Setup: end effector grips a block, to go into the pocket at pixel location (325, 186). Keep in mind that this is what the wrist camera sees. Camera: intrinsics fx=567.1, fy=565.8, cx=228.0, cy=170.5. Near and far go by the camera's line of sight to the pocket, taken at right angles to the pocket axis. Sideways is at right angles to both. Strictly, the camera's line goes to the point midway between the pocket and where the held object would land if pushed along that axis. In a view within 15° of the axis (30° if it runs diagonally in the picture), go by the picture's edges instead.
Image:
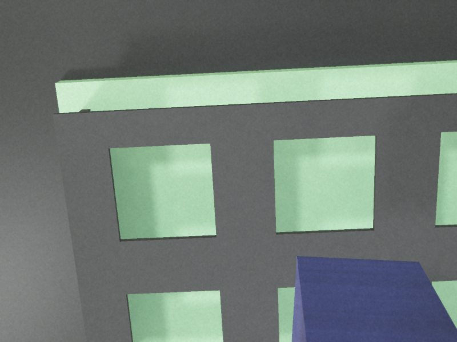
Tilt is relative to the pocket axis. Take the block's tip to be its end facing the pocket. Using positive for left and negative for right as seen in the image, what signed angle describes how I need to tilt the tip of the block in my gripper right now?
3°
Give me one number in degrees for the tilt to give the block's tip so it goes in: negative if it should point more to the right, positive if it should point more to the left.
+3°
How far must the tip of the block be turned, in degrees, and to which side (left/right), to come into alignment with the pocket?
3 degrees, left
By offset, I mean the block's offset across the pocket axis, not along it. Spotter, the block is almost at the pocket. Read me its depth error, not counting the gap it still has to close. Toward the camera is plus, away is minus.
-19 mm
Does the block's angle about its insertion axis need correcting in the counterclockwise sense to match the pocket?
Yes.
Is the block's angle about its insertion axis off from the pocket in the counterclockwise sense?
No.
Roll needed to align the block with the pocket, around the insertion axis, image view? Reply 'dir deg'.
ccw 4
